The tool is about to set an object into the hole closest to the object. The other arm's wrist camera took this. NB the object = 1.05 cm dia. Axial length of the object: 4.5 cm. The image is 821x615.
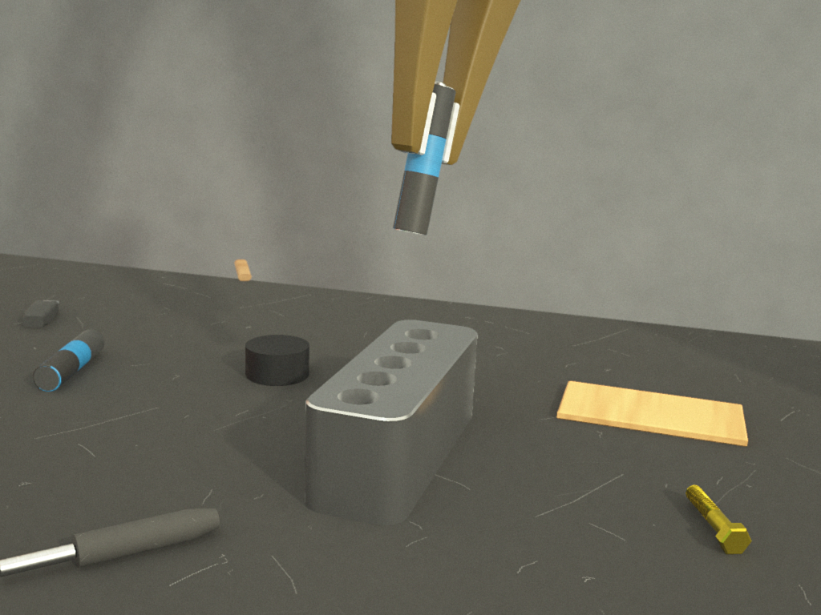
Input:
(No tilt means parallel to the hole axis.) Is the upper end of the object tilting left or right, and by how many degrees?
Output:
Right, 8.9 degrees
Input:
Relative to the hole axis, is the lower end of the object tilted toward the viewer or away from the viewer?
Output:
Toward
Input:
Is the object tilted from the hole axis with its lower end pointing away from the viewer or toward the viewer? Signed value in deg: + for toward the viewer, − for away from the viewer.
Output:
11.9
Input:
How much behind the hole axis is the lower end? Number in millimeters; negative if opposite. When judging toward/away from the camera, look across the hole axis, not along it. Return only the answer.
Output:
-1.3
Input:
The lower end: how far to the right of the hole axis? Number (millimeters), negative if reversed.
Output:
3.3
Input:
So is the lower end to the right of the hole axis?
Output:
Yes
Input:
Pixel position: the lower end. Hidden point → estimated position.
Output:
(409, 232)
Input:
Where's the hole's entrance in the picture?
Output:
(393, 362)
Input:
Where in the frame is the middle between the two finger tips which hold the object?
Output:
(424, 157)
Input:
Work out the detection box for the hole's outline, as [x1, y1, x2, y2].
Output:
[374, 355, 412, 368]
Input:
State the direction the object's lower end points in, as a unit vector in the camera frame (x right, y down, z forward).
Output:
[-0.20, 0.98, 0.07]
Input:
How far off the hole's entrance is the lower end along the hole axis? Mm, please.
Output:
42.2 mm
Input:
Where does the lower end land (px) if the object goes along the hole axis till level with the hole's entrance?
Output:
(403, 364)
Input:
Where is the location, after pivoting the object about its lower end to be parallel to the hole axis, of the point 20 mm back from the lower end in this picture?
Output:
(412, 165)
